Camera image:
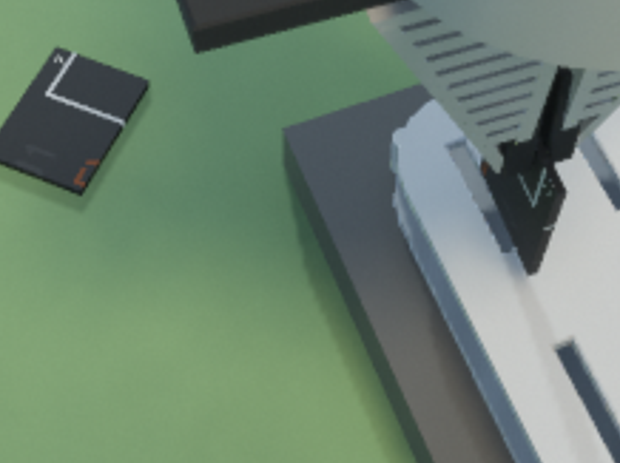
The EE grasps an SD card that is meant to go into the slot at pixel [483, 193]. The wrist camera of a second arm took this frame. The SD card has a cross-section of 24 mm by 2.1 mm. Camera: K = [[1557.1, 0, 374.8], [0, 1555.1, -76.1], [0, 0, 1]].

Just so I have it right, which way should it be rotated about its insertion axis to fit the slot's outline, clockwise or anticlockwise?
Anticlockwise

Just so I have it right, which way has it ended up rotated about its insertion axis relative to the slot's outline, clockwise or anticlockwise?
Clockwise

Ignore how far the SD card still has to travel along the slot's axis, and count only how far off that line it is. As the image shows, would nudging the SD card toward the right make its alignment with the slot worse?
Yes

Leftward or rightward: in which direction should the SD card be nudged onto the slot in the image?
Leftward

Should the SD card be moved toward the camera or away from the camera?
away from the camera

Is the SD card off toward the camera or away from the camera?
toward the camera
